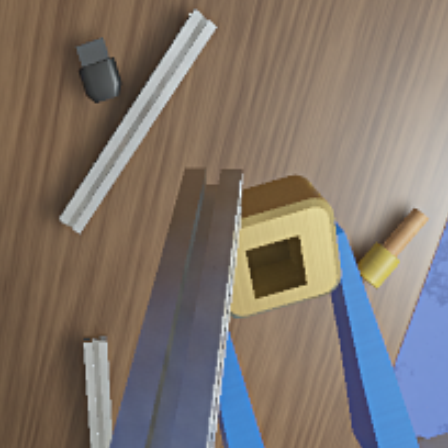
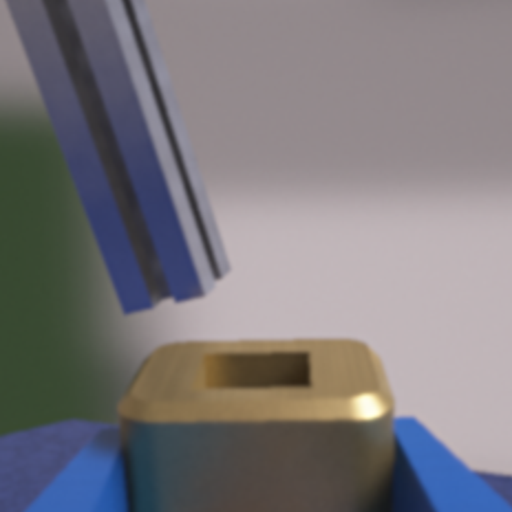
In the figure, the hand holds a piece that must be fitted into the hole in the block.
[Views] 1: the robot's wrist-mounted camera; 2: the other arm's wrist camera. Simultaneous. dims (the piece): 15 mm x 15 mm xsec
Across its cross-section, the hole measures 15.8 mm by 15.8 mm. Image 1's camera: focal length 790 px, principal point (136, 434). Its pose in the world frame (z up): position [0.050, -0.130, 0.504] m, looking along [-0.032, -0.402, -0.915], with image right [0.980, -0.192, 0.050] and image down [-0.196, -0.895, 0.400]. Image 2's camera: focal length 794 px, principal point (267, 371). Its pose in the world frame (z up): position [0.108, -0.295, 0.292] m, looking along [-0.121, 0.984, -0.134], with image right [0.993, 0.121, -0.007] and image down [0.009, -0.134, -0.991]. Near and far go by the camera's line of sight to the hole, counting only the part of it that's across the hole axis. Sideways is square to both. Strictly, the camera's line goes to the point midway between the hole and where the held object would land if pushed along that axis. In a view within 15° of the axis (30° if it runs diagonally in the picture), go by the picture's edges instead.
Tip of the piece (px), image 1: (213, 196)
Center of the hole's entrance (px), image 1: (276, 267)
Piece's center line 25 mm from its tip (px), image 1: (205, 239)
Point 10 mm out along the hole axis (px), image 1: (285, 281)
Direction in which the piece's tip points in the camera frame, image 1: [0.15, -0.64, 0.75]
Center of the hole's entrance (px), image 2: (254, 369)
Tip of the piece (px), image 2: (179, 291)
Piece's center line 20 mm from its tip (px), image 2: (139, 177)
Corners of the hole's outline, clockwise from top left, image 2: (203, 353), (309, 351), (312, 387), (190, 389)
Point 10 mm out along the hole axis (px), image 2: (251, 299)
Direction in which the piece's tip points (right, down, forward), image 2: [0.29, 0.90, 0.34]
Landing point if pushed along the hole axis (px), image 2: (181, 319)
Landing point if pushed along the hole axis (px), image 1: (210, 190)

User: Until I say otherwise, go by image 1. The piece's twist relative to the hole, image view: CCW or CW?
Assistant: CW

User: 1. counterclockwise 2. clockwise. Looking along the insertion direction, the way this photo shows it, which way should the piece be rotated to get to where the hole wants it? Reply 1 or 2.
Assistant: 1

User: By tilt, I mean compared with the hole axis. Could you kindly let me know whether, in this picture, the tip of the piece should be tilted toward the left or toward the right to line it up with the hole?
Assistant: The tip should be tilted toward the left.

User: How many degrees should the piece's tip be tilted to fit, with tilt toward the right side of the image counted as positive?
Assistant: -15°

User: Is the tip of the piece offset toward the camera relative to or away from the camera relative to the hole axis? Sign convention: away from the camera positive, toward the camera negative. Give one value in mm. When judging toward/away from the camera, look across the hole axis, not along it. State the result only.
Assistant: -30.5

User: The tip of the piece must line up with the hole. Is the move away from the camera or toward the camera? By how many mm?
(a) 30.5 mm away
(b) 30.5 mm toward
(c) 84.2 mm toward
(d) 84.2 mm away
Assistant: a

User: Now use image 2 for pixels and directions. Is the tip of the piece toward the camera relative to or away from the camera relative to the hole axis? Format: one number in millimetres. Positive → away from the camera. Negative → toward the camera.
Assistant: 29.1

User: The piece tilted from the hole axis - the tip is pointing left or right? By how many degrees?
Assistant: 15° right

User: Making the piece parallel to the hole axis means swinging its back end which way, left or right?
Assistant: Right
